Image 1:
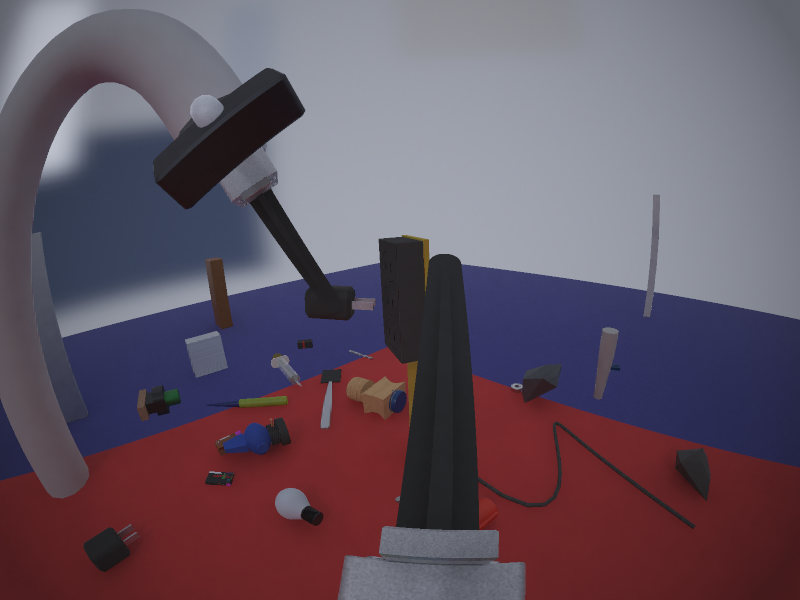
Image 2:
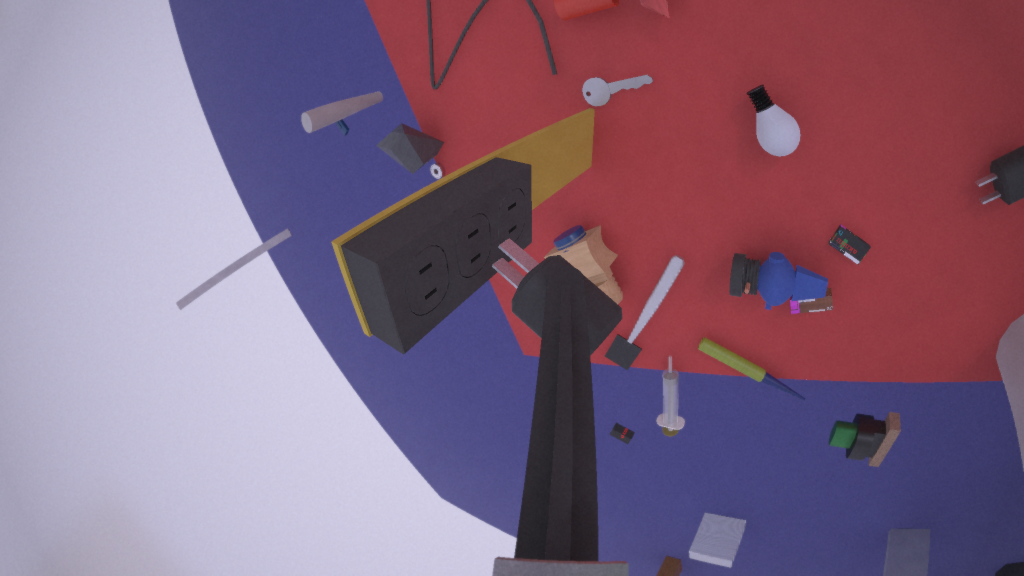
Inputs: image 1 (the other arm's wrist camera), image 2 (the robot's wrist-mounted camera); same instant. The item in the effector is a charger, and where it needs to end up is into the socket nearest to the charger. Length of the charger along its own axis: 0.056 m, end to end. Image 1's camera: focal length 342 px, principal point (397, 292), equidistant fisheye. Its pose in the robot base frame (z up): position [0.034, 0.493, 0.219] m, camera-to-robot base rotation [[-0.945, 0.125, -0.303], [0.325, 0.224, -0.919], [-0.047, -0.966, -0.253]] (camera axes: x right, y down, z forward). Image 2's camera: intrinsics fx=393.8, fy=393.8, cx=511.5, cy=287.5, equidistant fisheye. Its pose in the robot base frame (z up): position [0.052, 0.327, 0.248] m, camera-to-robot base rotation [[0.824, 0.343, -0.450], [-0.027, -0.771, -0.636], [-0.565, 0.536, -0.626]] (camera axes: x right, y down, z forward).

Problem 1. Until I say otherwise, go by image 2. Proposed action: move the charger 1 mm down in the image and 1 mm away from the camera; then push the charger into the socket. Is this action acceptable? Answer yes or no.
No. Swing the charger's back end 20 degrees up in the image and 11 degrees toward the camera, pivoting on its leading end. Turn it 2 degrees clockwise, as seen from its back end. Then make that move, and guide it straight in.
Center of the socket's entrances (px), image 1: (390, 301)
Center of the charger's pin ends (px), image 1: (374, 304)
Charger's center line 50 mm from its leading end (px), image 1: (315, 301)
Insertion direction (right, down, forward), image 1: [0.94, -0.13, 0.31]
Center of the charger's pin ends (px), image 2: (499, 252)
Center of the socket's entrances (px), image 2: (474, 246)
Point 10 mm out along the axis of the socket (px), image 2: (492, 252)
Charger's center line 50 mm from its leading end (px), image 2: (591, 332)
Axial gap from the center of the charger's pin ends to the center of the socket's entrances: 14 mm
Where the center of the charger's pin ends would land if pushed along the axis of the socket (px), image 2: (474, 243)
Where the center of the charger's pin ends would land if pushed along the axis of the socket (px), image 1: (390, 302)
